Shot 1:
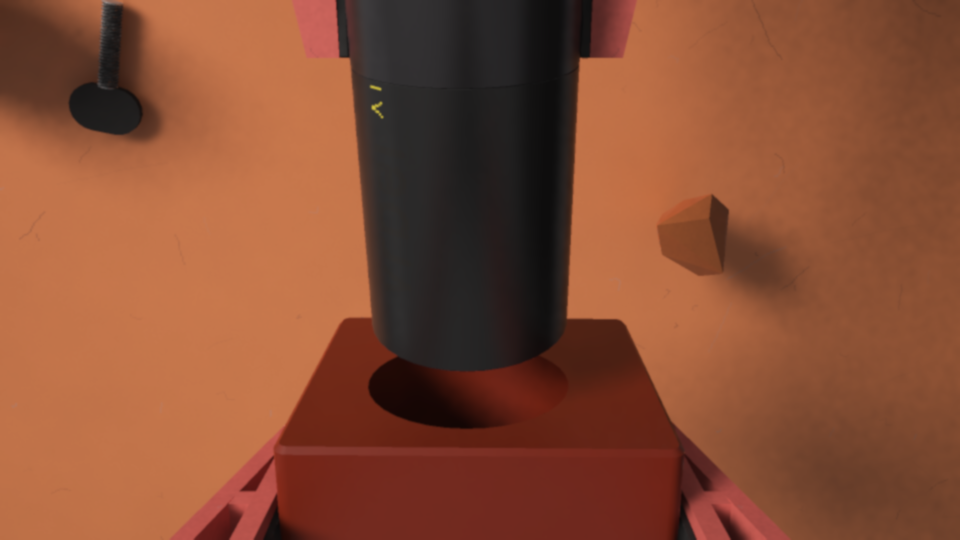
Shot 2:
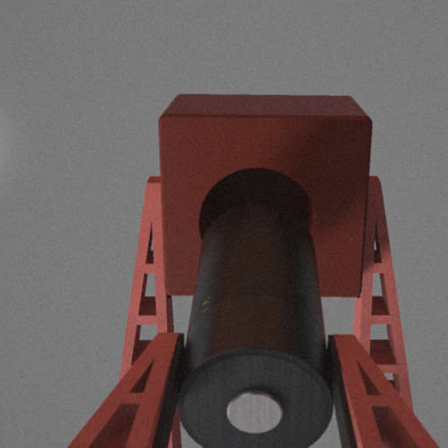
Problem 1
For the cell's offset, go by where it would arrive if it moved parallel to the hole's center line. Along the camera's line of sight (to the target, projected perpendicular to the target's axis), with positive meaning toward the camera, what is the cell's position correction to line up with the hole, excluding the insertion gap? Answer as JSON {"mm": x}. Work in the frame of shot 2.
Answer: {"mm": 4.1}
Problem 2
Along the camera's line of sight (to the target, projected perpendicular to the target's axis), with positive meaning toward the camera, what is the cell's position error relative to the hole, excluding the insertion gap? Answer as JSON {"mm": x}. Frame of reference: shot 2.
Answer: {"mm": -4.1}
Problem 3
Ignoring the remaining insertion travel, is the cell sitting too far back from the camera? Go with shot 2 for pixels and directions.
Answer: Yes.
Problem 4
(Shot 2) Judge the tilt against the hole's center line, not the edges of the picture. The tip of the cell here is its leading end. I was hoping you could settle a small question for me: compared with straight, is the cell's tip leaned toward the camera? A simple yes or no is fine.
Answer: Yes
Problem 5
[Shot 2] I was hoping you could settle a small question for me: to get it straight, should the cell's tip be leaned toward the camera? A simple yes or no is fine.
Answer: No
